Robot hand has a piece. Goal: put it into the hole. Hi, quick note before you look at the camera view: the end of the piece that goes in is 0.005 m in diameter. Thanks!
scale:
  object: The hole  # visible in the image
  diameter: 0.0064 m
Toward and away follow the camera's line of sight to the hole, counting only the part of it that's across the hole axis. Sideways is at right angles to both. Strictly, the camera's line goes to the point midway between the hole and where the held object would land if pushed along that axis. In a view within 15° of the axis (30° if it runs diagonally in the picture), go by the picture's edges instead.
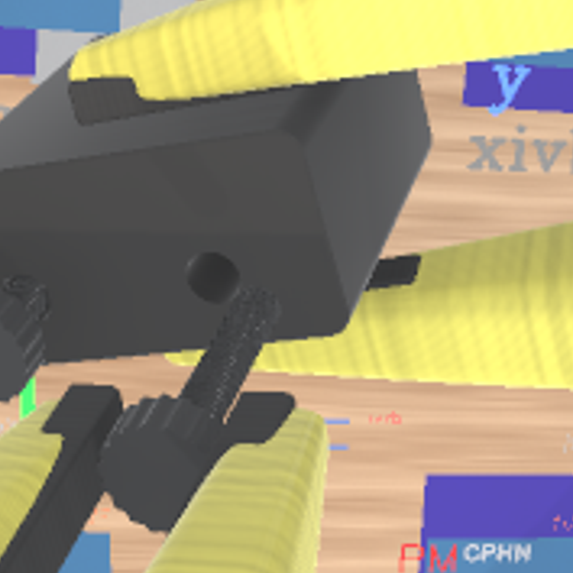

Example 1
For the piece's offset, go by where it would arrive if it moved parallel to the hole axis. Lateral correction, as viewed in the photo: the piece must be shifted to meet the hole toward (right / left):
Left
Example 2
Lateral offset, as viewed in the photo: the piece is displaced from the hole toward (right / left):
Right
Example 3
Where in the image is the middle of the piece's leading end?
(258, 306)
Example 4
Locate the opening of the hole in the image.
(213, 277)
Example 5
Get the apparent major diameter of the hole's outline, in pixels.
58 px
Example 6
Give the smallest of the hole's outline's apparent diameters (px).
48 px
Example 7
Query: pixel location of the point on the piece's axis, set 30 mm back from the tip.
(165, 471)
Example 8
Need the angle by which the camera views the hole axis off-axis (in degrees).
34°
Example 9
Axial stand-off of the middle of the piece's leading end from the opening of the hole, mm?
5.8 mm
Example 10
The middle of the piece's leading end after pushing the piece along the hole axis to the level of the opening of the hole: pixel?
(273, 280)
